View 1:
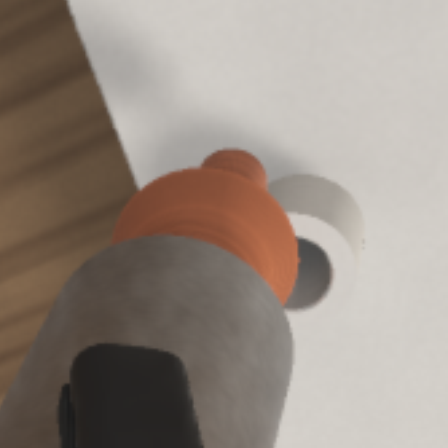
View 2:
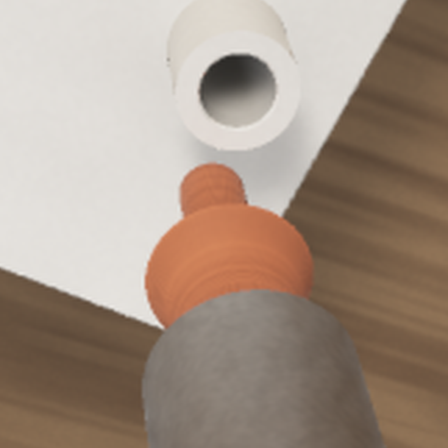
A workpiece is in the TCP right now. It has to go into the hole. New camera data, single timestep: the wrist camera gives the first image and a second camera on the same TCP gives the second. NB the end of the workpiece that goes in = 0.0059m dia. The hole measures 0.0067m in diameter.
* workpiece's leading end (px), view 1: (231, 181)
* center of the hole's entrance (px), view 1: (290, 274)
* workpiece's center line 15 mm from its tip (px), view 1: (203, 256)
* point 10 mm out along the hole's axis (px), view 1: (276, 327)
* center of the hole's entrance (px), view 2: (238, 92)
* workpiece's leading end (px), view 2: (211, 191)
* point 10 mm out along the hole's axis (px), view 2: (252, 146)
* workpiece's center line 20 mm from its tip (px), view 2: (236, 311)
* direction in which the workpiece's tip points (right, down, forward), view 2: [-0.14, -0.67, 0.73]
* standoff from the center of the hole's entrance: 0 mm
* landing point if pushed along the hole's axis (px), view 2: (210, 190)
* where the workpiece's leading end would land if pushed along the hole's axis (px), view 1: (232, 181)

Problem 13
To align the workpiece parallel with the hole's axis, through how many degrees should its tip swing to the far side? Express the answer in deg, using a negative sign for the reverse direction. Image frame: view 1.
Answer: 0

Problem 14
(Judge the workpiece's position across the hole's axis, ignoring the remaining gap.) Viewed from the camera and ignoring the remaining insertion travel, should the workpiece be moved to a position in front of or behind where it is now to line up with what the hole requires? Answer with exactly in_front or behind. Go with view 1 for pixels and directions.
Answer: behind

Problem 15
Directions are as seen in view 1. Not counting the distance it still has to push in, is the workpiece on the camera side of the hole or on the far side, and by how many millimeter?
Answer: On the camera side, 7 mm.

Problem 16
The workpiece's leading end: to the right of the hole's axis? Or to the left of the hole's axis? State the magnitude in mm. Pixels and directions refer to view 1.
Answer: 7 mm left

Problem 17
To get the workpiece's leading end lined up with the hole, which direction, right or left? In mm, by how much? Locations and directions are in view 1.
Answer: 7 mm right

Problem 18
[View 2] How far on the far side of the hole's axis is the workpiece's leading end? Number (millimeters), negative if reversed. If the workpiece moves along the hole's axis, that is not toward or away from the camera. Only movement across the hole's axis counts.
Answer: 9

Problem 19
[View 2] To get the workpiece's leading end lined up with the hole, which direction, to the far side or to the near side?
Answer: near side
